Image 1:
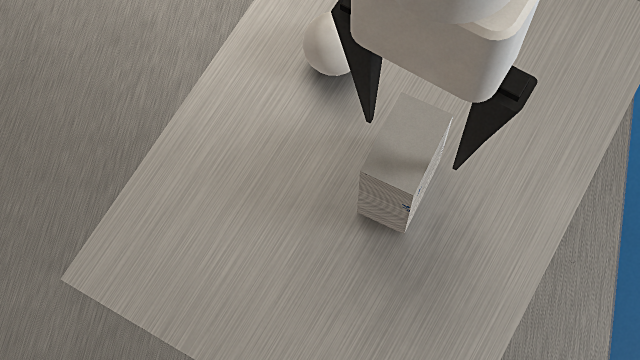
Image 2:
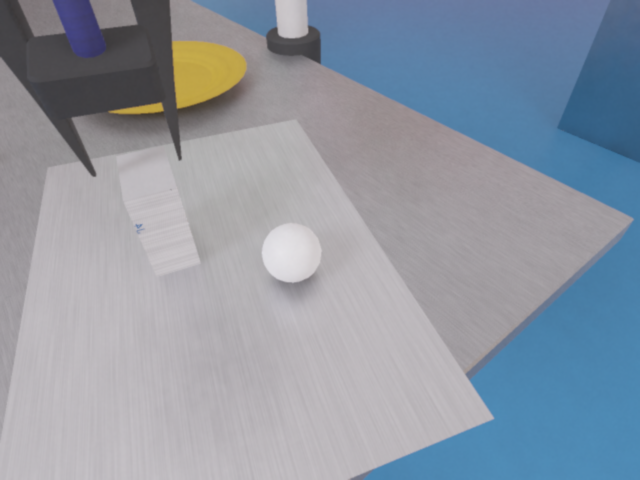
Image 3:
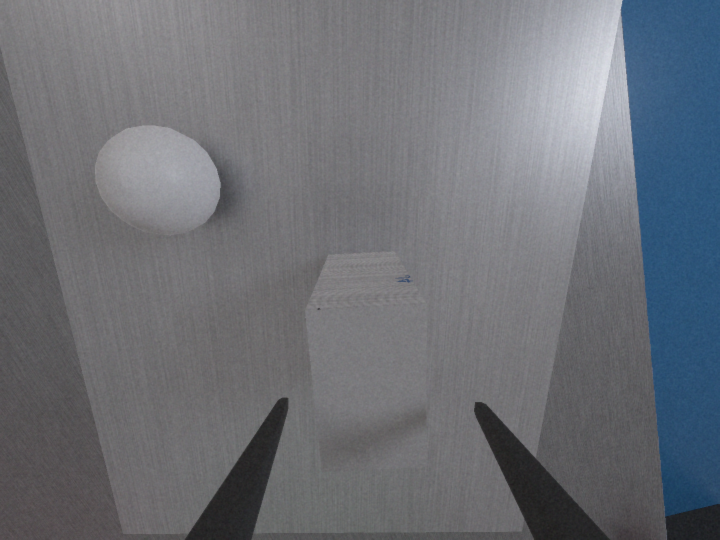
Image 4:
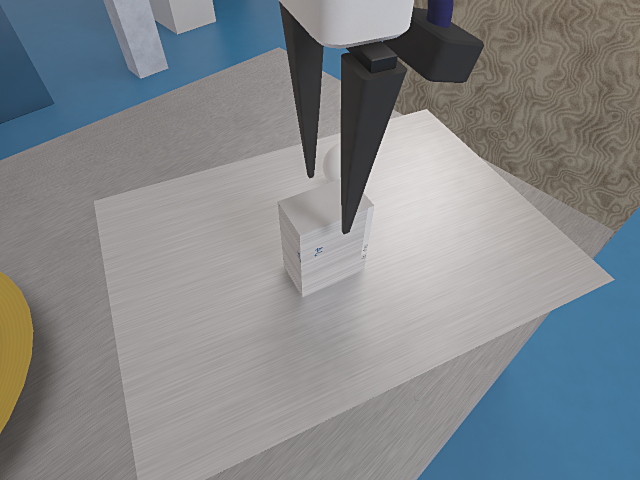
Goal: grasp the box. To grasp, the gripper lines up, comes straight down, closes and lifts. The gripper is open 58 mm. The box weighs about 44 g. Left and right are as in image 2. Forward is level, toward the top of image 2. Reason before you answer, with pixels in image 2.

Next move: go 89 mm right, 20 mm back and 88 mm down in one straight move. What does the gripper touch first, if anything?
Path of the gripper's tip: (138, 167) to (269, 266)
Height above the table: 84 mm to -4 mm
After 25 mm, a finger hits the box at (120, 180).
Answer: The box
